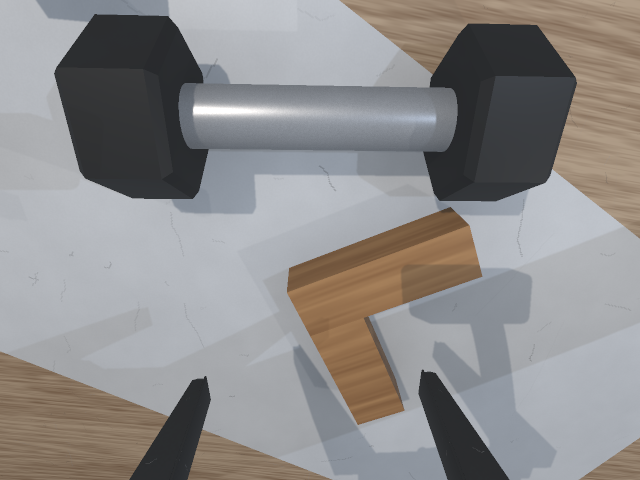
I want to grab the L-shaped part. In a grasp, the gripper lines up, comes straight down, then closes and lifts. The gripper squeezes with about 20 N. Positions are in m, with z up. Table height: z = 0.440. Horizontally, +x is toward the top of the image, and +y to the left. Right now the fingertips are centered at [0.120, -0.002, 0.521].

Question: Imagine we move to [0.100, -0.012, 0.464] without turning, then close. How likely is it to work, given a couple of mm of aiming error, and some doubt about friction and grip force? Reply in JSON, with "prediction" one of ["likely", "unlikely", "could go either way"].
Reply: {"prediction": "could go either way"}

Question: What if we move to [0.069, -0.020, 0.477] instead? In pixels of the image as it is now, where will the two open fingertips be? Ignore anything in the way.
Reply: [277, 390] and [420, 386]
